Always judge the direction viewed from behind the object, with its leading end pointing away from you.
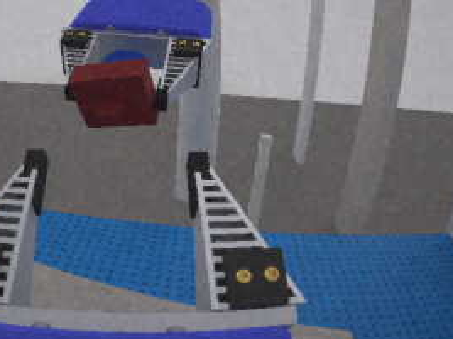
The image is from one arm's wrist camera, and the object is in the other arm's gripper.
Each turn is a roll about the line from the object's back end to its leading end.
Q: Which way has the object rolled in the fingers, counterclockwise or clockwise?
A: Clockwise
